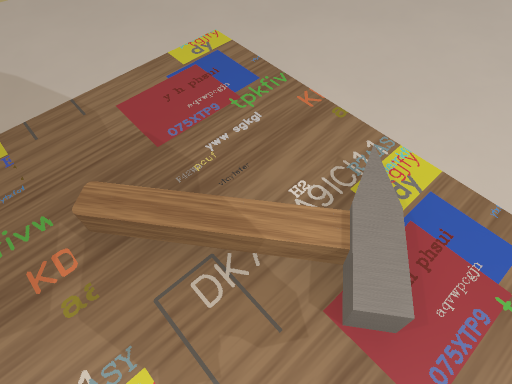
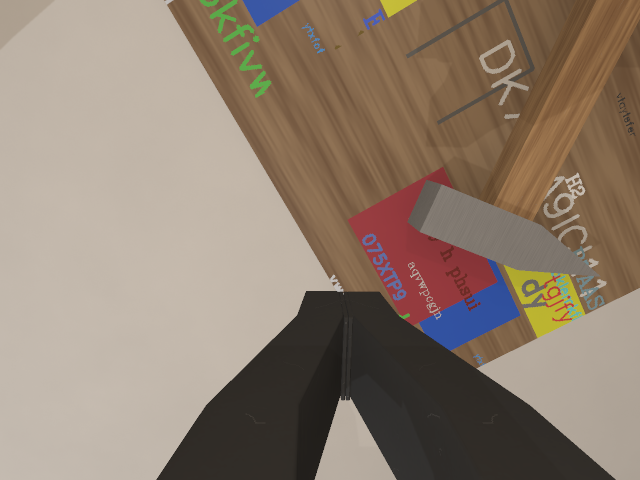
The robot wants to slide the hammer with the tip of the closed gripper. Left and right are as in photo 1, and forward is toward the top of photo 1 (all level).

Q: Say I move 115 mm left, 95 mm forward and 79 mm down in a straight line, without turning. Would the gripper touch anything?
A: No.
